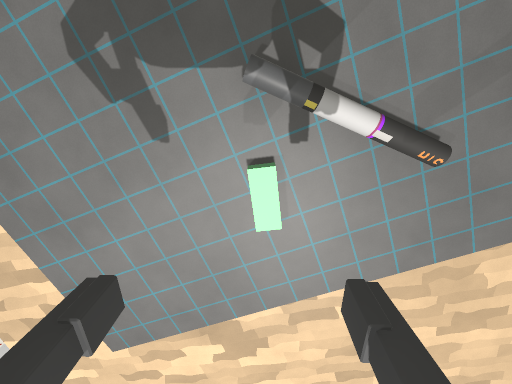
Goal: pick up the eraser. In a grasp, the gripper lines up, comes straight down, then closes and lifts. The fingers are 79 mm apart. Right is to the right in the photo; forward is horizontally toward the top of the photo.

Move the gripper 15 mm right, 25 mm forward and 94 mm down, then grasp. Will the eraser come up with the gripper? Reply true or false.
true

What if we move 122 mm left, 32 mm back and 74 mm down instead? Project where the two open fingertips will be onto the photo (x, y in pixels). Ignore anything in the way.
[24, 245] and [131, 246]

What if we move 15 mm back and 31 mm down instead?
[162, 268] and [318, 270]
